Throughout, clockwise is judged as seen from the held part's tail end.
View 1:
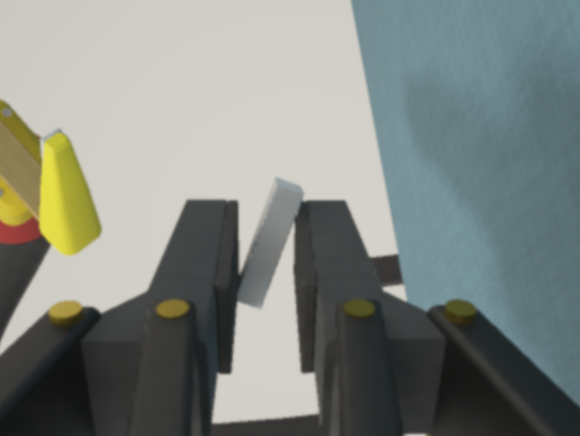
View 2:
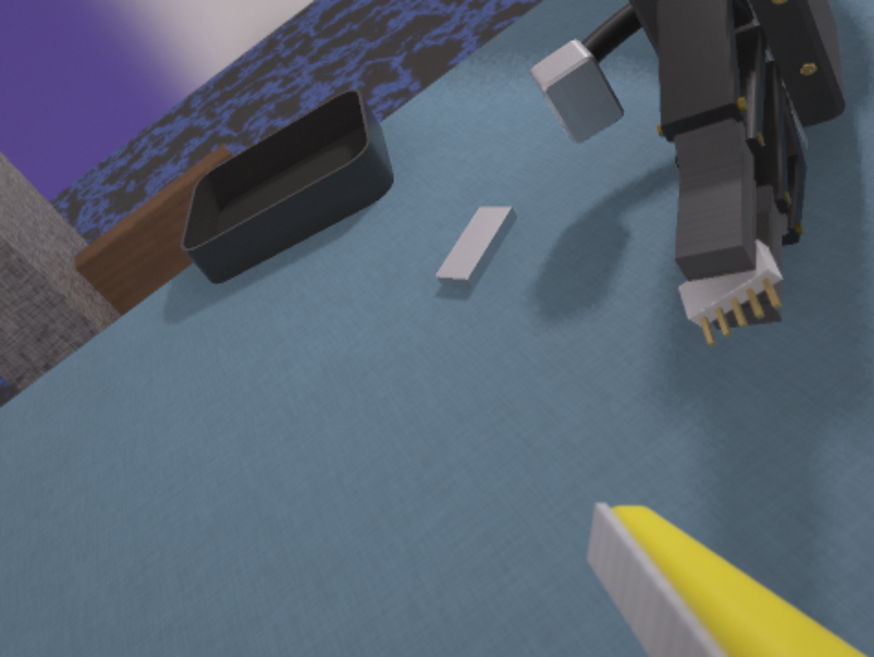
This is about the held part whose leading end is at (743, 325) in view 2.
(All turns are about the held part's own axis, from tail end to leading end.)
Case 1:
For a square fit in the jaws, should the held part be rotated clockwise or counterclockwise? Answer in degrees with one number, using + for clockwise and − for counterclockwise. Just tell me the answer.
-20
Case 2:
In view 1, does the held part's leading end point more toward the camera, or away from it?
away
